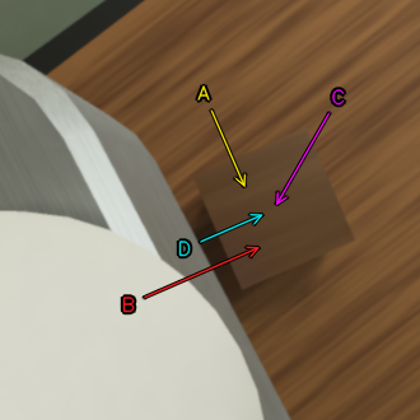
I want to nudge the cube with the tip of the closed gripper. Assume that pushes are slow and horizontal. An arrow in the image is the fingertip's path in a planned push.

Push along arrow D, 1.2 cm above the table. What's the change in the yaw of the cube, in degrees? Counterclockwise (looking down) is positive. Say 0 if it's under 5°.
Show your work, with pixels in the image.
The push goes from (200, 241) to (261, 215).
In the image, it goes mostly right.
The center of mass is at (274, 209).
The push's line passes through the center of mass.
Pushing right, through the center of mass, slides it with almost no turn.
Answer: 0
